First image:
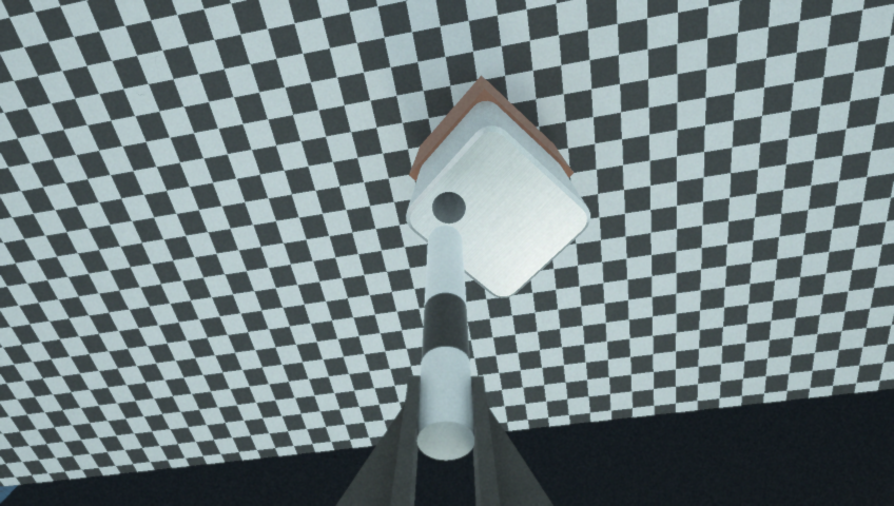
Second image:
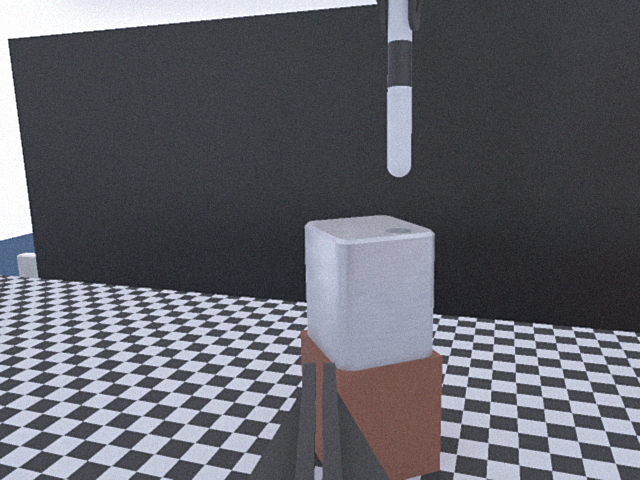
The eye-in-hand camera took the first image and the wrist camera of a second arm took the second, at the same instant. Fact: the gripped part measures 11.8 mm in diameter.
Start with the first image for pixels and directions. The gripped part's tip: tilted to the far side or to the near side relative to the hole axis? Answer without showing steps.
Near side
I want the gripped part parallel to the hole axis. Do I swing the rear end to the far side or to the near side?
Near side
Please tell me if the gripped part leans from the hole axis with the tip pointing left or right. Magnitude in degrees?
Left, 3°
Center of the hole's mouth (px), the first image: (448, 207)
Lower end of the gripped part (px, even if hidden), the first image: (445, 234)
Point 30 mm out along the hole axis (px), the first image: (446, 236)
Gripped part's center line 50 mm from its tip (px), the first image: (445, 323)
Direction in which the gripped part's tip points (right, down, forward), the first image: [-0.01, -0.51, 0.86]
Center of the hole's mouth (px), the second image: (397, 230)
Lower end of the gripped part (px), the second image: (398, 176)
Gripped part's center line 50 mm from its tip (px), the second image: (399, 75)
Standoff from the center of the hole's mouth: 2.78 cm
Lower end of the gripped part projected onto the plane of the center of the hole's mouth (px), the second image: (398, 230)
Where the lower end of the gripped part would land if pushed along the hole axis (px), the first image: (447, 207)
